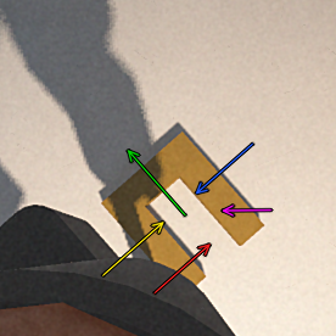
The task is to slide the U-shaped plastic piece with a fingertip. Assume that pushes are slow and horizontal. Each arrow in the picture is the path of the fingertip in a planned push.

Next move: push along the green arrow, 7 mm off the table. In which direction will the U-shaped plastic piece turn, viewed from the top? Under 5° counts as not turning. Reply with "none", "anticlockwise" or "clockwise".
none
